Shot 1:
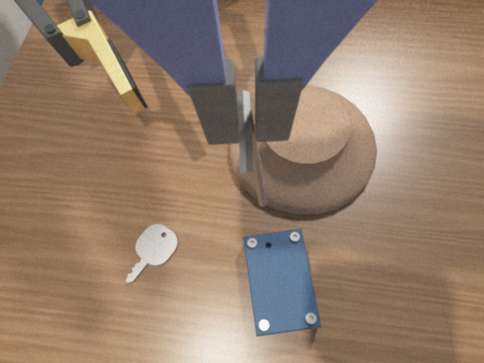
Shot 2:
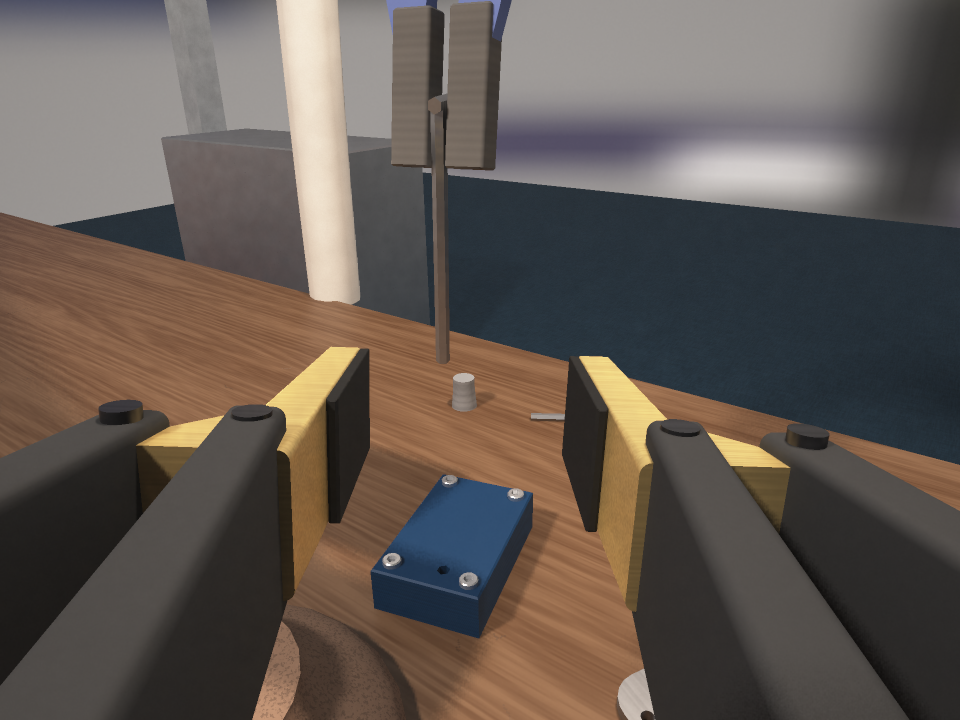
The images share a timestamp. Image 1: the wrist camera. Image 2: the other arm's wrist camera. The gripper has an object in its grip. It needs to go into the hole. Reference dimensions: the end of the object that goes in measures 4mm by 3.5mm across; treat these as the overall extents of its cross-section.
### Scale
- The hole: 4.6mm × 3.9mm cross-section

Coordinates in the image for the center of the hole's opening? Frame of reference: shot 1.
(268, 245)
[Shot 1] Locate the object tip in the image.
(262, 203)
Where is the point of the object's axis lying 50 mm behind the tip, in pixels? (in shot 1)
(251, 140)
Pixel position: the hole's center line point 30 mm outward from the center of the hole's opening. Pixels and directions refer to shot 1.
(268, 232)
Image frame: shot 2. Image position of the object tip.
(442, 361)
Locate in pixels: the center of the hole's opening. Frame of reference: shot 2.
(443, 569)
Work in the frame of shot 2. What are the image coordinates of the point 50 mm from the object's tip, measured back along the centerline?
(439, 189)
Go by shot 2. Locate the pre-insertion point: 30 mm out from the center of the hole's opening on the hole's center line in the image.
(440, 496)
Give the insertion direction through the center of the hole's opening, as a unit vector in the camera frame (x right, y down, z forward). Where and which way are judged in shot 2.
[0.01, 0.91, 0.41]
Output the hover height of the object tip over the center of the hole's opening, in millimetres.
78.3 mm
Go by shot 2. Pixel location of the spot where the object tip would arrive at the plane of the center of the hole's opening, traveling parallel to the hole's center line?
(451, 573)
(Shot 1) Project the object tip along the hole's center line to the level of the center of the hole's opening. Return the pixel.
(263, 245)
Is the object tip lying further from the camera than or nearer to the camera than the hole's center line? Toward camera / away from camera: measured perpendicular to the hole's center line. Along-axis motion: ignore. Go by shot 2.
nearer
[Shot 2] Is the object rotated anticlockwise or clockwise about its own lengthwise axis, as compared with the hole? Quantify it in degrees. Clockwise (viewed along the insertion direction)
Hard to tell from this view: somewhere between 12.0 deg clockwise and 17.0 deg anticlockwise. I'd look again from closer, or from another side.
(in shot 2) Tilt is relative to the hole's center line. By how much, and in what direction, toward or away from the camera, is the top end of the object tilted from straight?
5.5° toward the camera
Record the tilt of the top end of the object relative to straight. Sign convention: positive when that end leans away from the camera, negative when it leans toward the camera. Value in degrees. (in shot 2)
-5.5°
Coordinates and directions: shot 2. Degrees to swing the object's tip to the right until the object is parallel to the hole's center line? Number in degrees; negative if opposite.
+1.2
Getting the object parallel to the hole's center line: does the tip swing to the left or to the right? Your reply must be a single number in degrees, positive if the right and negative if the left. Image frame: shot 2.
+1.2
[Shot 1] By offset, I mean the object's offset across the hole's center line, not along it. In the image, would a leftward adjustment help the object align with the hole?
No
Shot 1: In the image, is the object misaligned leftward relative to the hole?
Yes
